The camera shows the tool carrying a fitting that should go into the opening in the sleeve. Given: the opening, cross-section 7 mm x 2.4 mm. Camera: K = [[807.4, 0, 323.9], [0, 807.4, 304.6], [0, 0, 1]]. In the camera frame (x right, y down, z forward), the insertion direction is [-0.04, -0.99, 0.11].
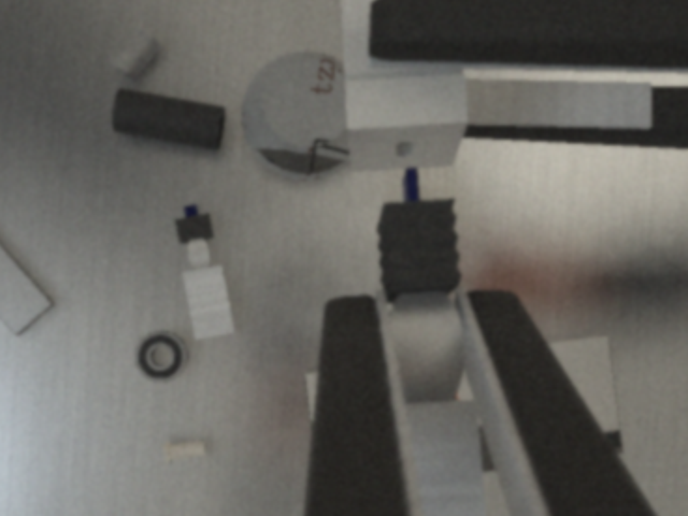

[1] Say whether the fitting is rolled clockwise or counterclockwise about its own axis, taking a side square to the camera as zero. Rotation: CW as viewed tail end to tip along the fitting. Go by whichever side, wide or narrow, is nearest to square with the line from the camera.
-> Clockwise

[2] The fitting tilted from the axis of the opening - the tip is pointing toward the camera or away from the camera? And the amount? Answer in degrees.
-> 0°

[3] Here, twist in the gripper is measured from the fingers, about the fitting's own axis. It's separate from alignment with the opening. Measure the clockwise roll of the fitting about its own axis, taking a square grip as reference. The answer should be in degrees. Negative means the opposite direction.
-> 0

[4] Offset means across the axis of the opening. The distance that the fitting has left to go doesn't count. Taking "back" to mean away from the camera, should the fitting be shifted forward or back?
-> back

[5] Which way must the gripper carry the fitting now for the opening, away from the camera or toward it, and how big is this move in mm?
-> Away from the camera, 9 mm.

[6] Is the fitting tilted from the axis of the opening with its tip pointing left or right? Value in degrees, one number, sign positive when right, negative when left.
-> -1
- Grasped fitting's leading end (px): [409, 173]
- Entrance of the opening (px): [404, 149]
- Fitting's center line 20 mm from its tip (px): [421, 329]
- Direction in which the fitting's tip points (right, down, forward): [-0.06, -0.99, 0.12]
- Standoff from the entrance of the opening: 6 mm
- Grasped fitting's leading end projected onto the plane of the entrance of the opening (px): [407, 128]
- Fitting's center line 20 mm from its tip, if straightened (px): [418, 330]
